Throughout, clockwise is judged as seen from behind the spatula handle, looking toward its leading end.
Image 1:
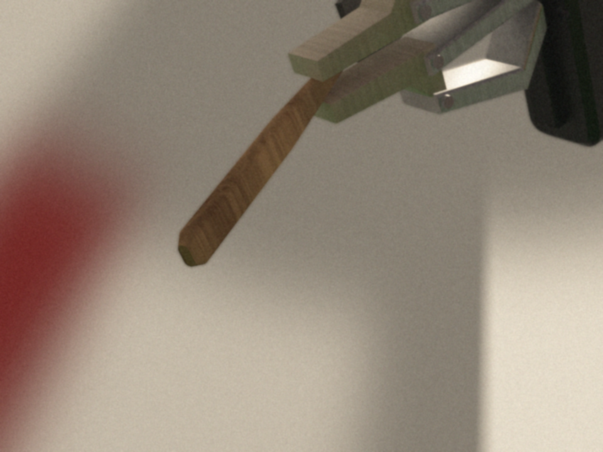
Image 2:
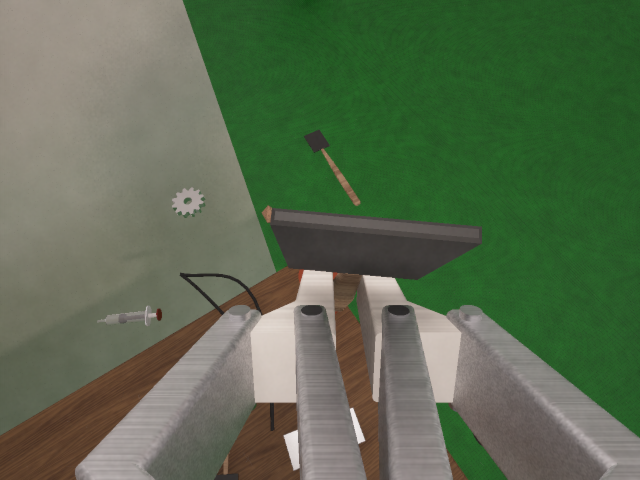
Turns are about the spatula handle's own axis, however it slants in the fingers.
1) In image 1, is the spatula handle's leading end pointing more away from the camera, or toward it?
toward

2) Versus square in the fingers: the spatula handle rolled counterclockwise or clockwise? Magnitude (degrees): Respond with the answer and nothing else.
5° clockwise
